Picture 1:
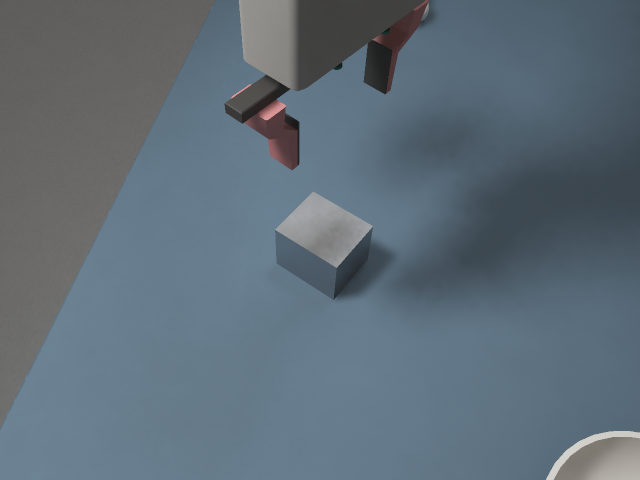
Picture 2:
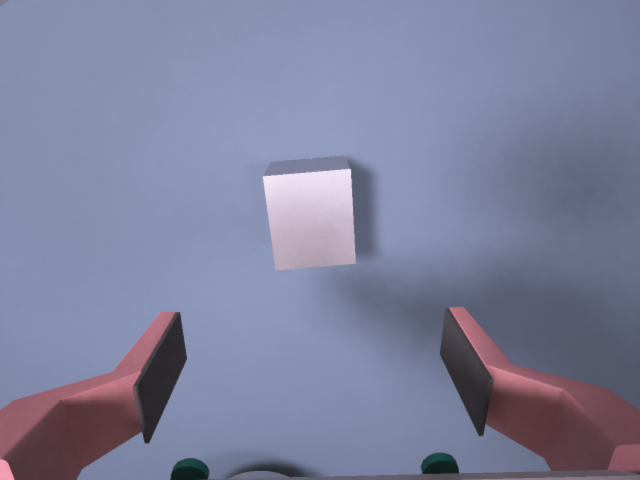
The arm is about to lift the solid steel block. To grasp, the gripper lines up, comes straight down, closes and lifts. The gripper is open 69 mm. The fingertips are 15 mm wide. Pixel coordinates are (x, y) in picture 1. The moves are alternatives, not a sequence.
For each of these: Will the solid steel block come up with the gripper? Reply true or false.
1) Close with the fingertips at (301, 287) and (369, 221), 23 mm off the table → true
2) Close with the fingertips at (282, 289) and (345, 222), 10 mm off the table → true
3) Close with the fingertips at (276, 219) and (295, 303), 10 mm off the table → false
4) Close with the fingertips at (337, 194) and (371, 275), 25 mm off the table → false
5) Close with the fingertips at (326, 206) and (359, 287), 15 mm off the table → false
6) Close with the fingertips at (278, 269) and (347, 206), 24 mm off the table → true
